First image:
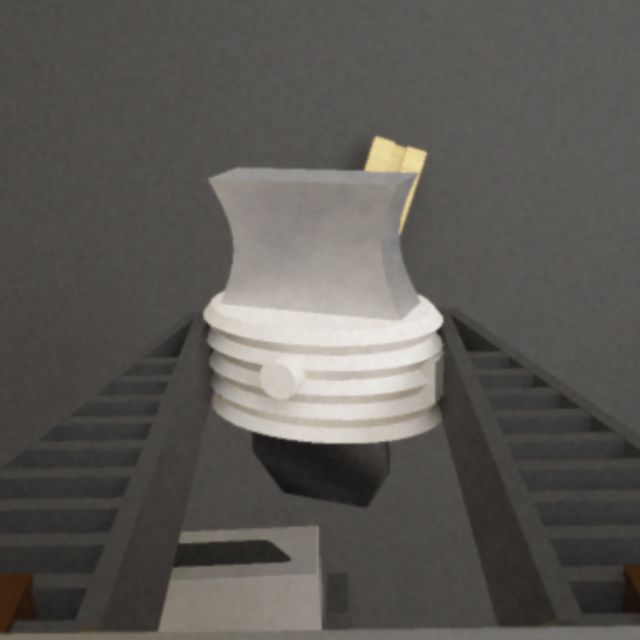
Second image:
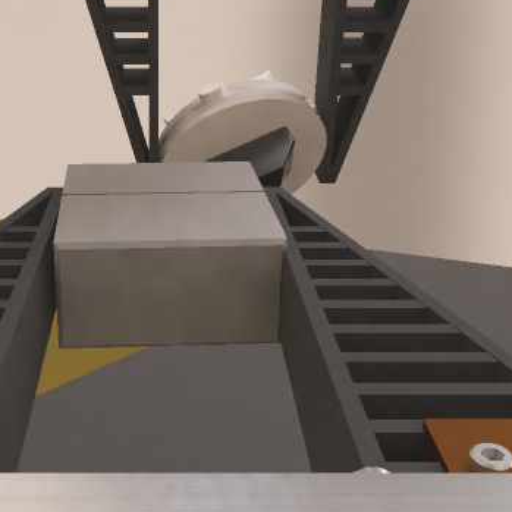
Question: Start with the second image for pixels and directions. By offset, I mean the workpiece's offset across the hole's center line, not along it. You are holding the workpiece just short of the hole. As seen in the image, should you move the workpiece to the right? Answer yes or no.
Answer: No

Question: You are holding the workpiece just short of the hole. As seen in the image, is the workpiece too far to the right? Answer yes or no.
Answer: Yes

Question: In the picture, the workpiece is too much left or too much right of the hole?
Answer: Too much right

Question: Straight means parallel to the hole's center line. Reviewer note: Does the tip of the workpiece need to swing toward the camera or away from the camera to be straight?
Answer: The tip needs to swing 4.0° toward the camera.

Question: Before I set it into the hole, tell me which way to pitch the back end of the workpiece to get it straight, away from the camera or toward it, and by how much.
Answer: Away from the camera by 4.0°

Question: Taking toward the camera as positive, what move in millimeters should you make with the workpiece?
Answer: 7.2 mm

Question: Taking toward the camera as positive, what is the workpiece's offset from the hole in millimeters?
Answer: -7.2 mm
